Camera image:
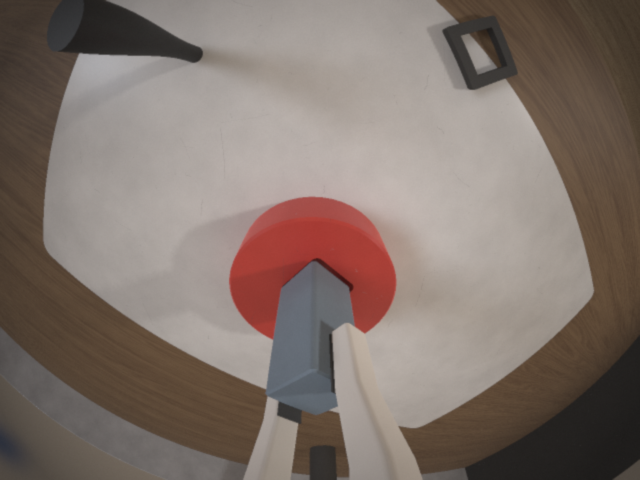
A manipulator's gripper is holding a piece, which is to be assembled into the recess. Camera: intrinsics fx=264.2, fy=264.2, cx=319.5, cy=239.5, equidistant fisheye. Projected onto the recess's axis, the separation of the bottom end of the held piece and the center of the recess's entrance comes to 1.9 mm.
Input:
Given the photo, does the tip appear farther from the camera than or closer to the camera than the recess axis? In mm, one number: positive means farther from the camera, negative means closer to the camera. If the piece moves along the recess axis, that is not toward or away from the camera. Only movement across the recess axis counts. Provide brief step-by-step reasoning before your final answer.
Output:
Tip at (314, 288), recess at (317, 288)
Gap along the axis ≈ 1.9 mm
Pushed straight in, it lands at (314, 286)
Its miss has a component of 2.1 px closer to the camera
Scale that way ≈ 1.26 px/mm
Offset = 2.1 / 1.26 = 1.7 mm
So: -1.7
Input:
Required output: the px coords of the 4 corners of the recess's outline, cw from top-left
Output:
(278, 289), (316, 255), (356, 287), (318, 316)
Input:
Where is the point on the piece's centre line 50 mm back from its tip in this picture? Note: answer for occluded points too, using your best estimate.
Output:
(314, 355)
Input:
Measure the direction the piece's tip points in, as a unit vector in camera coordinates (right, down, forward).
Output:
[-0.01, -0.48, 0.88]
